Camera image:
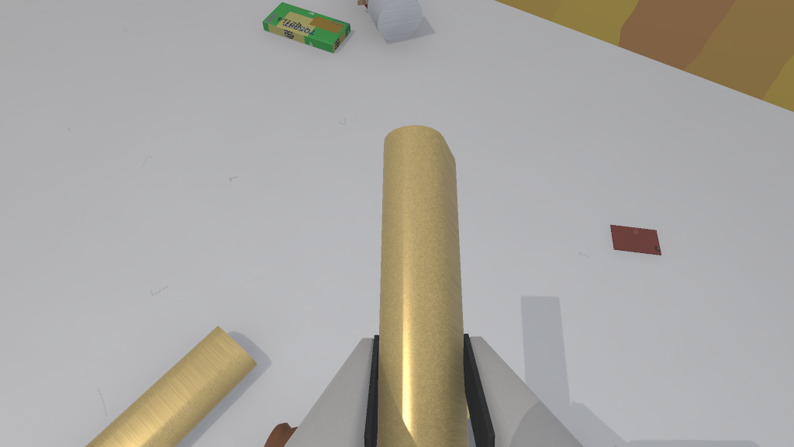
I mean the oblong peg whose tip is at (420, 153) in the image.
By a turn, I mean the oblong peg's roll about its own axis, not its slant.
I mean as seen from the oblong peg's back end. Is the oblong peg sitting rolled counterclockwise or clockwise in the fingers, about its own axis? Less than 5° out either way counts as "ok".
counterclockwise
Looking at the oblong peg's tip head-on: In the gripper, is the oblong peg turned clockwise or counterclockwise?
clockwise
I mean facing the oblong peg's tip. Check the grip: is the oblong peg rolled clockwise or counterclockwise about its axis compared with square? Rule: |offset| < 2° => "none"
clockwise
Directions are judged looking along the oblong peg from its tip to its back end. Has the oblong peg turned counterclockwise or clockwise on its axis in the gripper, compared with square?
clockwise
